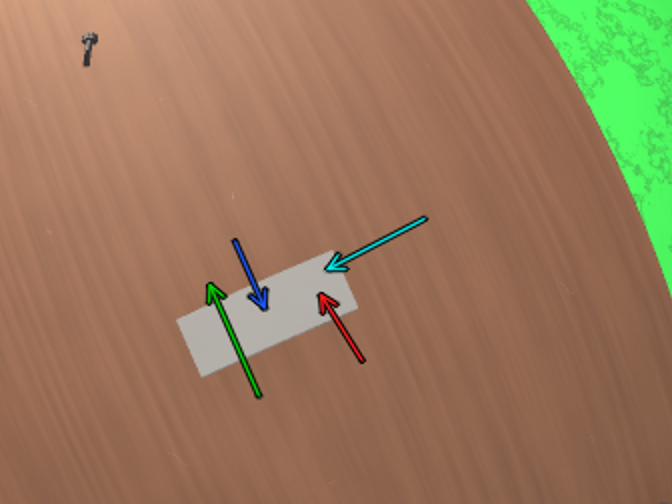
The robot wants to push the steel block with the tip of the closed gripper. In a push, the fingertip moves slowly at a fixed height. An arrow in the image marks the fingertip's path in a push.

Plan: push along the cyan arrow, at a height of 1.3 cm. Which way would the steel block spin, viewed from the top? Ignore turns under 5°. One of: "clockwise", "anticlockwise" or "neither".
neither
